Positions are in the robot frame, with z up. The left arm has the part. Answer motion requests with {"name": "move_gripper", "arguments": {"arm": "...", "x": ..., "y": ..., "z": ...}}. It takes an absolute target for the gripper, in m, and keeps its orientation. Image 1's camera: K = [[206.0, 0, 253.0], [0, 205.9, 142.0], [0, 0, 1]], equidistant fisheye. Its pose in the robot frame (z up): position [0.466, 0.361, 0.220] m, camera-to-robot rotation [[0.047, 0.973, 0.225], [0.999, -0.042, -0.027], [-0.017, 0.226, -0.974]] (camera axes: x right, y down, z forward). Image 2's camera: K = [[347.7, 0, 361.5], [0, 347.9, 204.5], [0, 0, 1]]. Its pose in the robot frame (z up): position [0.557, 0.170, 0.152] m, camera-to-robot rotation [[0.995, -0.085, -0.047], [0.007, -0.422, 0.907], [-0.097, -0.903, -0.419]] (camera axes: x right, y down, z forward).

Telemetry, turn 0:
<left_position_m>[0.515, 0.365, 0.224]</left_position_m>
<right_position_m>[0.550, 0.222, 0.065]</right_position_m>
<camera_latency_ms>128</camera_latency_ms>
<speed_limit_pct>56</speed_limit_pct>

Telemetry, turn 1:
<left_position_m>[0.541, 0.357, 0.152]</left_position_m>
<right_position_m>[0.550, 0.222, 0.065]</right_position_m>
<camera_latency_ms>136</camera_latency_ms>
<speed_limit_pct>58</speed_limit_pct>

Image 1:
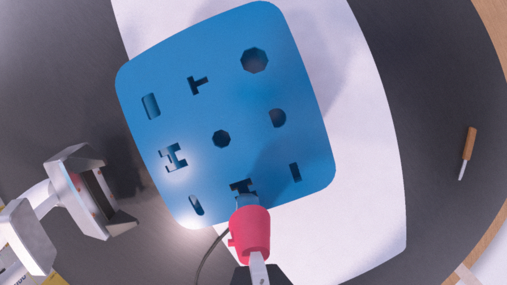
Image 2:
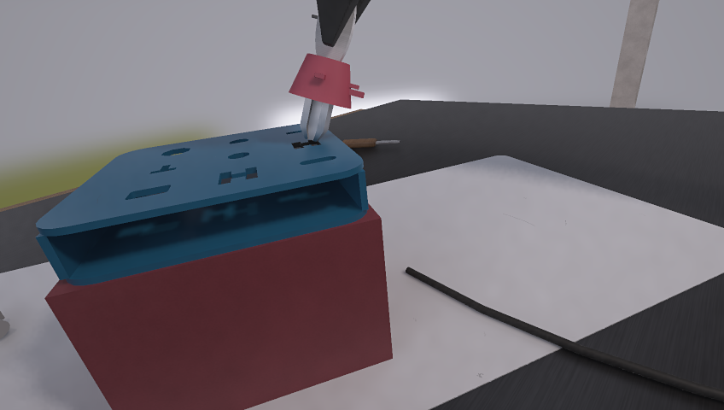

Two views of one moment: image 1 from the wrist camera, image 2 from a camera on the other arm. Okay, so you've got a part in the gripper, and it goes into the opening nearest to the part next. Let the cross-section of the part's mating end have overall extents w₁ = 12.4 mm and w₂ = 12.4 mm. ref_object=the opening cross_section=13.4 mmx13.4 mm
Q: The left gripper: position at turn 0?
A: [0.515, 0.365, 0.224]
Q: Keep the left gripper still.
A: {"name": "move_gripper", "arguments": {"arm": "left", "x": 0.541, "y": 0.357, "z": 0.152}}
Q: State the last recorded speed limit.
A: 58%
